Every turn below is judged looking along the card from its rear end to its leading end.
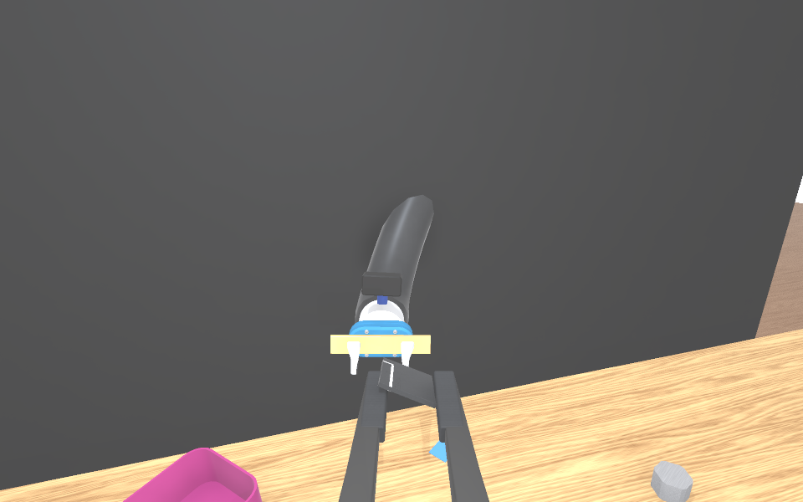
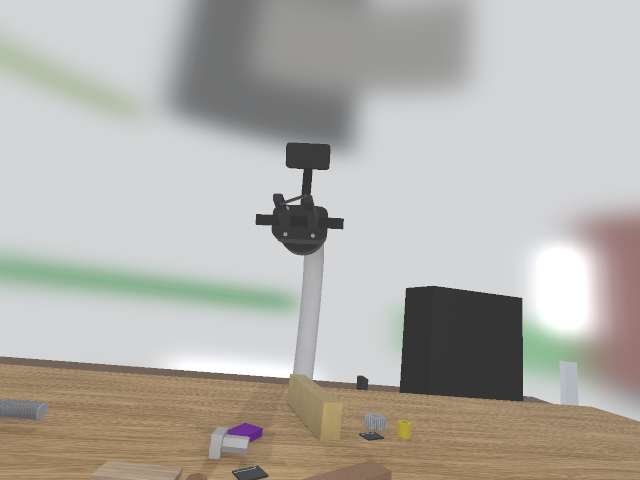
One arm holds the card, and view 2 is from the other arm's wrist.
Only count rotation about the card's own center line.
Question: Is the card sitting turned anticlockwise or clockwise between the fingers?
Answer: Clockwise

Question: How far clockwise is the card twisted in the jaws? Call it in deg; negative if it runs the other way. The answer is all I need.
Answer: +21
